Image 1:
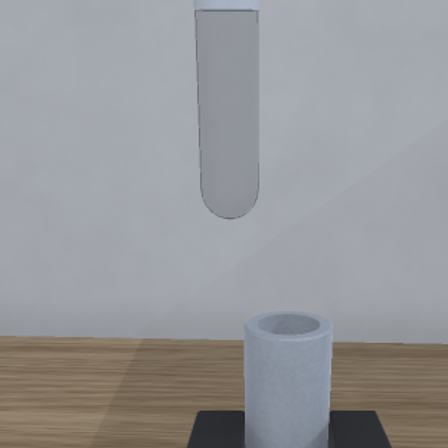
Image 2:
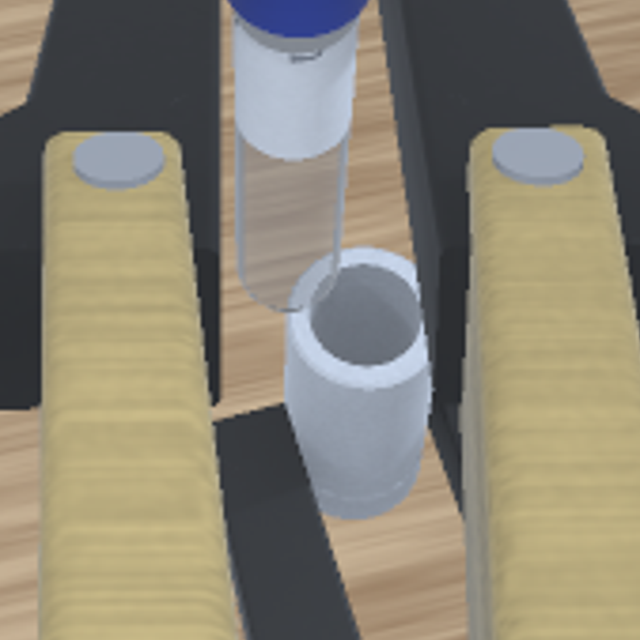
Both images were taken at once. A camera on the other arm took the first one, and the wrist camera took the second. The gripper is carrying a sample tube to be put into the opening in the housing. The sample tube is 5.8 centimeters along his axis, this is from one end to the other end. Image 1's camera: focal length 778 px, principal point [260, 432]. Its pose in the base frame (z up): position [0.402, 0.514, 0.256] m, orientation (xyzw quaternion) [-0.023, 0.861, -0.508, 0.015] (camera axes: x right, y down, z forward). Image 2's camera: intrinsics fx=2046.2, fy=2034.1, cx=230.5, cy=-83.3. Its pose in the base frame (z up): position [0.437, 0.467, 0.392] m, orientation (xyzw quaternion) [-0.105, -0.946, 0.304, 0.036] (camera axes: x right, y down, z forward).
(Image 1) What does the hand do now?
Shift the sample tube 9.6 mm right and 4.1 mm to the far side. Then push it straight in.
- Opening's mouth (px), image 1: [288, 324]
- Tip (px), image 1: [230, 218]
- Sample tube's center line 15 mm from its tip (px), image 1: [228, 115]
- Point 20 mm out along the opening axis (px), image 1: [290, 205]
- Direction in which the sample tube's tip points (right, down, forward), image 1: [0.00, 0.89, 0.45]
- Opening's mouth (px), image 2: [365, 314]
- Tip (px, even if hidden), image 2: [287, 284]
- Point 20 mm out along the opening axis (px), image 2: [375, 212]
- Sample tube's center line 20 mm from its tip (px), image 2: [291, 167]
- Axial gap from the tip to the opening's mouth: 18.8 mm
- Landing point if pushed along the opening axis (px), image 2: [283, 376]
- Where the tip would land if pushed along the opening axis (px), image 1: [232, 332]
